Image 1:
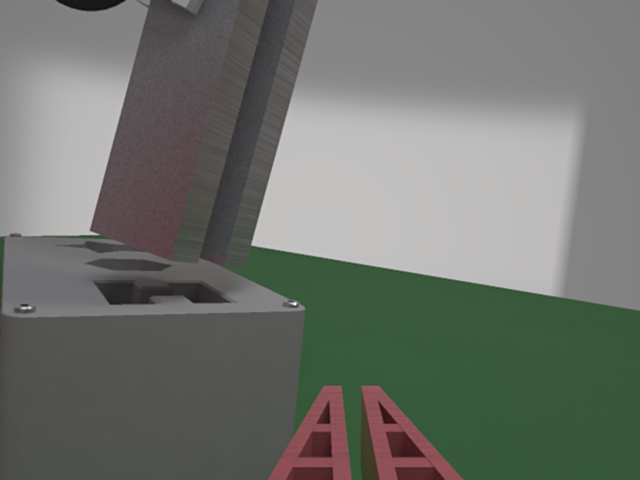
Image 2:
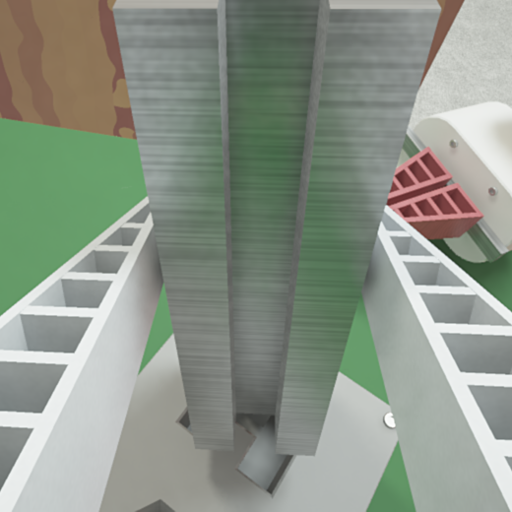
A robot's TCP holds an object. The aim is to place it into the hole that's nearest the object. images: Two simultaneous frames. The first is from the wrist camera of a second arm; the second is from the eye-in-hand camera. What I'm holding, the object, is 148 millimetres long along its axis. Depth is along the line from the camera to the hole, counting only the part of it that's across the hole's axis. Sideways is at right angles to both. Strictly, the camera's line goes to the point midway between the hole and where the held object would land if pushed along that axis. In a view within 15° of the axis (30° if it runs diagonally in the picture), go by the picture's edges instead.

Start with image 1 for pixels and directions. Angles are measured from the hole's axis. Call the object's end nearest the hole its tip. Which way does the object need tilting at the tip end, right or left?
Right

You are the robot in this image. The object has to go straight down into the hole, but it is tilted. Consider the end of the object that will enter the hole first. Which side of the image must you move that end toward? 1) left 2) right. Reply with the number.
2

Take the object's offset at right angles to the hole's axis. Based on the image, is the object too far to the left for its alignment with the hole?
No

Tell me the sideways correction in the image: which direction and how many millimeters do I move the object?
Left, 1.7 mm

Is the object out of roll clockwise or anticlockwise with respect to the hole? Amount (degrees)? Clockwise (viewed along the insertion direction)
31° anticlockwise

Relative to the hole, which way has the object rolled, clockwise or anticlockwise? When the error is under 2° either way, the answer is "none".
anticlockwise
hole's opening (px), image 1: [162, 290]
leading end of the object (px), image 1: [170, 250]
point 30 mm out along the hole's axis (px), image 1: [168, 208]
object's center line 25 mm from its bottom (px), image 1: [188, 183]
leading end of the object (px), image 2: [256, 395]
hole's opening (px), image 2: [254, 409]
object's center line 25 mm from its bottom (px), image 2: [257, 360]
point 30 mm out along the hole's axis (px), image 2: [267, 383]
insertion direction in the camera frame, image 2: [-0.10, 0.59, 0.80]
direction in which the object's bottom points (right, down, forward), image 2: [0.03, 0.69, 0.72]
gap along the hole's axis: 14.8 mm
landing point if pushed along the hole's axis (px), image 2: [250, 407]
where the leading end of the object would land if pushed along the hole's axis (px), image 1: [167, 290]
